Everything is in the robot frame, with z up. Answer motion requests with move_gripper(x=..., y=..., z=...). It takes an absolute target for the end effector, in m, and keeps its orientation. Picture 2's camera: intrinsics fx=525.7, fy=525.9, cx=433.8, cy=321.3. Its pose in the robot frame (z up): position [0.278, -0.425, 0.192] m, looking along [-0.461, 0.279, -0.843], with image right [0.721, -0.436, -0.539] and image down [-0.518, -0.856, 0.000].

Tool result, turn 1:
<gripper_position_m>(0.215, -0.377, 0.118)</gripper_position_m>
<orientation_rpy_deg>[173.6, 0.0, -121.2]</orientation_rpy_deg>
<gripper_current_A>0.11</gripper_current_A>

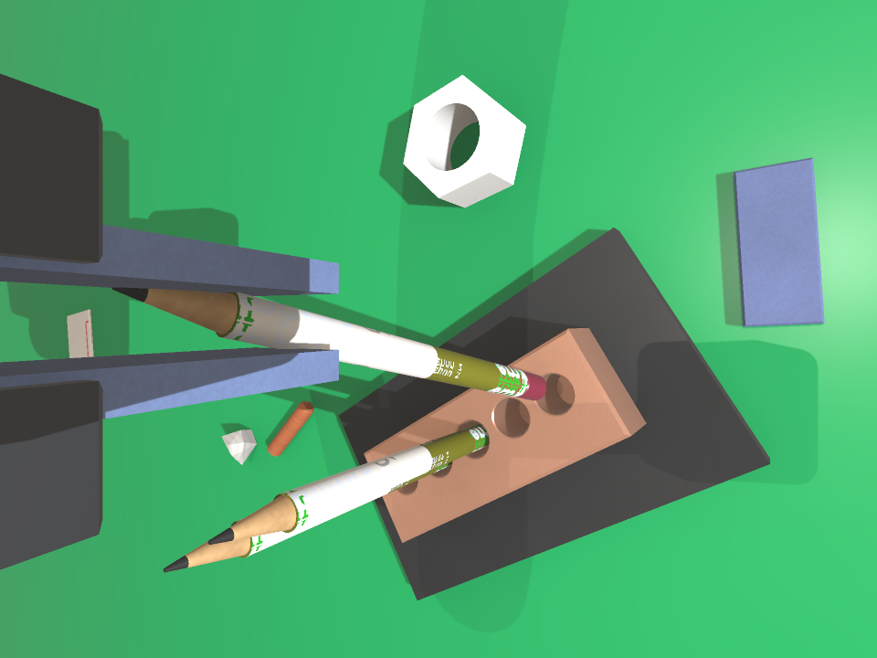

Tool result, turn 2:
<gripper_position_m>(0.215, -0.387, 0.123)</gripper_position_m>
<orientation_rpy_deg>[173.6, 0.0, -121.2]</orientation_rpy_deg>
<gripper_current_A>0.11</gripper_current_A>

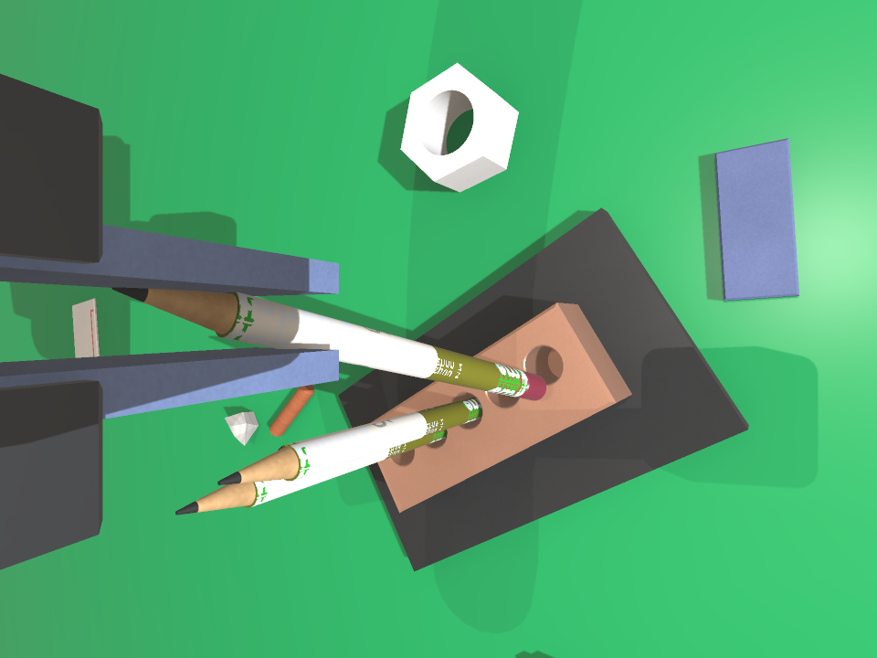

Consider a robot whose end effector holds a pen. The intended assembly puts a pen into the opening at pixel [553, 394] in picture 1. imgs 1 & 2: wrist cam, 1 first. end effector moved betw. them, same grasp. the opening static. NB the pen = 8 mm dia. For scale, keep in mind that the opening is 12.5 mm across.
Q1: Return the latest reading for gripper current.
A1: 0.11 A
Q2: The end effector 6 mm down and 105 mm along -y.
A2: move_gripper(x=0.215, y=-0.492, z=0.117)
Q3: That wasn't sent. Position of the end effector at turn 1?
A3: (0.215, -0.377, 0.118)
